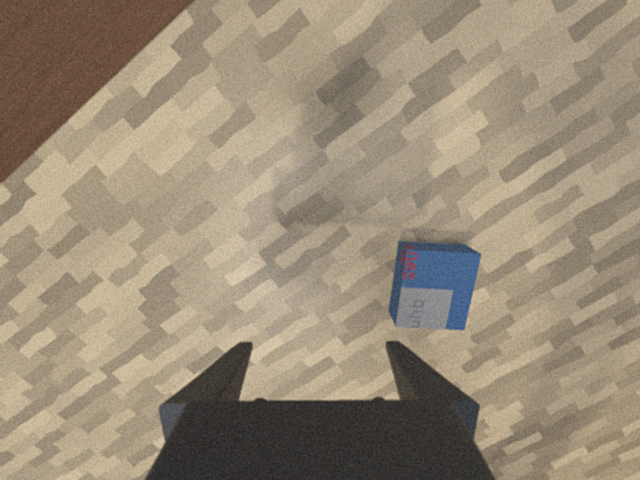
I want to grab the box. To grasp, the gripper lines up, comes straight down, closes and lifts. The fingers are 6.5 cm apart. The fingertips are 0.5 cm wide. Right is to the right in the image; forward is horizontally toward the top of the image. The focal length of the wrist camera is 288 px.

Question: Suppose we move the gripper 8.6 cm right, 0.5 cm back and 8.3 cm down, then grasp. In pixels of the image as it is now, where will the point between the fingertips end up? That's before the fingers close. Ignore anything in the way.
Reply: [430, 283]

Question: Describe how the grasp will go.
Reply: It's held firmly, and lifts cleanly.
